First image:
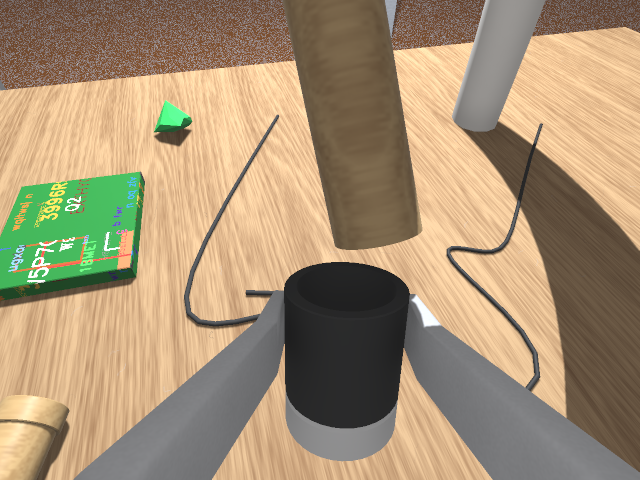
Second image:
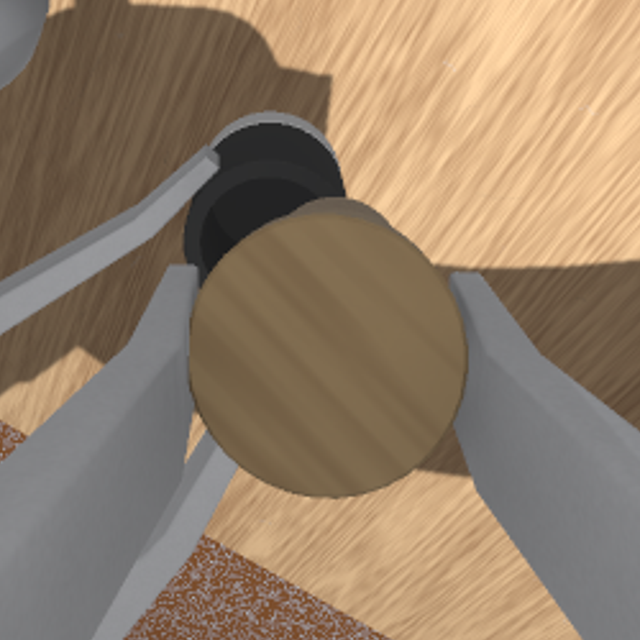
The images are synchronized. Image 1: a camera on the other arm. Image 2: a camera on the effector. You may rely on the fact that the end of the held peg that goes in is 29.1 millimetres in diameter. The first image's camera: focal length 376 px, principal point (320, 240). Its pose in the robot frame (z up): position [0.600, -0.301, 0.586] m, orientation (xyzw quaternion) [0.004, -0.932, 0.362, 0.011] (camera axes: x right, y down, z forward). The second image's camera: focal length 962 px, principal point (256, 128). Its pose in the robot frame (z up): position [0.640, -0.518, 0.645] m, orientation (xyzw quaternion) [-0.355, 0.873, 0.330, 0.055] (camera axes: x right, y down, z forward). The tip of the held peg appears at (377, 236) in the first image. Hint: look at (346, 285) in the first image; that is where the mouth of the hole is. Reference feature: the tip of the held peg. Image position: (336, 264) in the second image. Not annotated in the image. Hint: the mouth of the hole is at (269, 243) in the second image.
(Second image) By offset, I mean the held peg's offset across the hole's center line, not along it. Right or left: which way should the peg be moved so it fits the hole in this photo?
left

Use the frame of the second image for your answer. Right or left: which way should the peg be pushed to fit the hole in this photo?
It should be pushed to the left.

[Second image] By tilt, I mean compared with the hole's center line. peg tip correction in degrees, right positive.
-3

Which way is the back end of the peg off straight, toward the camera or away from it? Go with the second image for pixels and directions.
Toward the camera, by 15°.

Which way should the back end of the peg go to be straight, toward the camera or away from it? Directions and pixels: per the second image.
Away from the camera, by 15°.
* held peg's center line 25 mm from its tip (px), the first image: (363, 161)
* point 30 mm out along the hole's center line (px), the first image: (351, 193)
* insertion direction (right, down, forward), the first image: [-0.02, 0.94, 0.34]
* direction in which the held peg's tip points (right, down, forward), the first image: [0.21, 0.96, 0.20]
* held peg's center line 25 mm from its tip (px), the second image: (334, 278)
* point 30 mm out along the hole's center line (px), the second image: (268, 296)
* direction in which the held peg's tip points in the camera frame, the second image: [0.10, 0.03, 0.99]
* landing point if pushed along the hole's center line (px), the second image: (332, 243)
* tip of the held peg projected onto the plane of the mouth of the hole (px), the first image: (374, 273)
